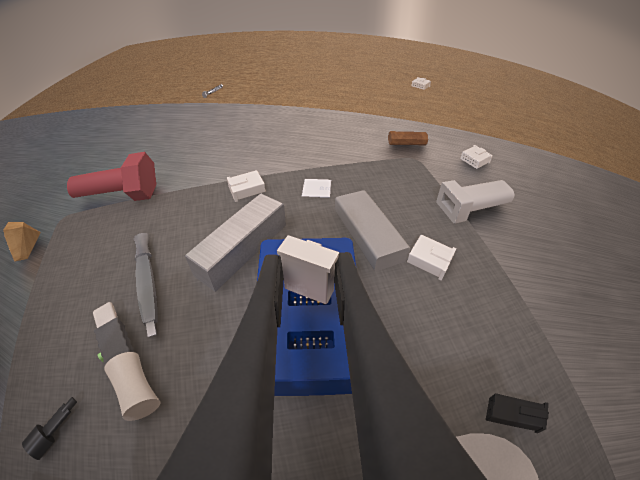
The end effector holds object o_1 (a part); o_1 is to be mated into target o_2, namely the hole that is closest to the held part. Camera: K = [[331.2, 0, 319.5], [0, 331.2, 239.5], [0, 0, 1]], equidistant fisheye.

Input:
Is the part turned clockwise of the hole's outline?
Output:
Yes.

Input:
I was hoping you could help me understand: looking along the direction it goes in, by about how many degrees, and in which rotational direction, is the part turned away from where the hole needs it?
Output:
26° clockwise

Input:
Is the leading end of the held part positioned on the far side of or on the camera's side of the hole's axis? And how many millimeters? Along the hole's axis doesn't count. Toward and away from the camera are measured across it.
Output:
Camera's side, 4.7 mm

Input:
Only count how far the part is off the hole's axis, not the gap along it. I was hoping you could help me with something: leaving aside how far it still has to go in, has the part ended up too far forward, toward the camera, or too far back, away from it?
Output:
forward

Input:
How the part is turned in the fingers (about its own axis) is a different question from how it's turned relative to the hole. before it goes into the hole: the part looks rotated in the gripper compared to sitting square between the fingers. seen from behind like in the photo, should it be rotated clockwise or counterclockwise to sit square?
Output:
counterclockwise

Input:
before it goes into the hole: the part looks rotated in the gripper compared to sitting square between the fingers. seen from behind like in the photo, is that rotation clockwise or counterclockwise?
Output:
clockwise

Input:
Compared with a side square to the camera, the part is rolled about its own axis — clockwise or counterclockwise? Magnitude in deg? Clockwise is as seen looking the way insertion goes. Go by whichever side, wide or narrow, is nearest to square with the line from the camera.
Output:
Clockwise, 27°

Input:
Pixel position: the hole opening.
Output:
(309, 297)

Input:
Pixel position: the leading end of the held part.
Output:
(309, 289)

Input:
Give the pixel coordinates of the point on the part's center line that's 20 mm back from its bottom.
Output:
(308, 255)

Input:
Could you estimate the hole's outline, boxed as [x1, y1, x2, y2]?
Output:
[287, 289, 331, 305]

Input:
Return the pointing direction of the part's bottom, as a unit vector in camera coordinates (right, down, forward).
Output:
[-0.01, 0.69, 0.72]

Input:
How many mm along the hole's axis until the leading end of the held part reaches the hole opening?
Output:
12.6 mm

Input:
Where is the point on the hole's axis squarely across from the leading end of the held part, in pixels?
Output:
(308, 279)

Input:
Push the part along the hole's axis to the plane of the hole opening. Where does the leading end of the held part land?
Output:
(309, 306)
